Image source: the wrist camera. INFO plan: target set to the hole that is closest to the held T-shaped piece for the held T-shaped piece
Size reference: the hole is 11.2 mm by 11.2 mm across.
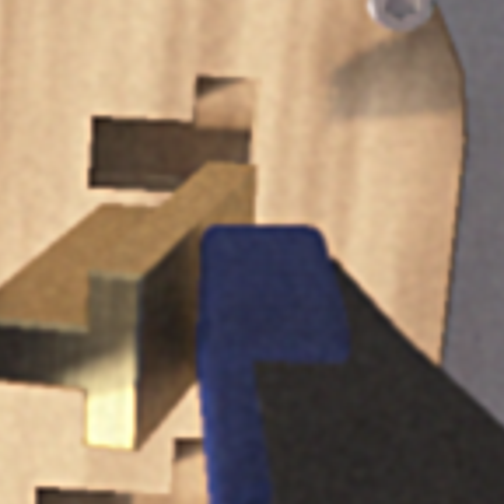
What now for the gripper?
Swing the held T-shaped piece's rear end 15 deg to the right, pivoting on its tip. Twist it 2 deg clockwise, as seen from its rear end. Shift the held T-shaped piece 0.002 m toward the top of the picture. Then slide it straight in.
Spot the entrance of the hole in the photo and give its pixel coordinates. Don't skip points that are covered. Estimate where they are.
[172, 156]
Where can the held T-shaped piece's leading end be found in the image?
[178, 235]
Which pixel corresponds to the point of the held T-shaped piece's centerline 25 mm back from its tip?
[72, 335]
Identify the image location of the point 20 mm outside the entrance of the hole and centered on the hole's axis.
[180, 224]
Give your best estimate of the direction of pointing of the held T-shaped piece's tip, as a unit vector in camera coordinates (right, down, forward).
[0.35, -0.30, 0.89]
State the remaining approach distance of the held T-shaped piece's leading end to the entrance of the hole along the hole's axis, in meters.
Can't tell exactly from nearly end-on: probably 0.000 to 0.016 m. A side view would help.
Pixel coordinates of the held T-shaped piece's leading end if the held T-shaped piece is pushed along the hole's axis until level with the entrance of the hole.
[172, 188]
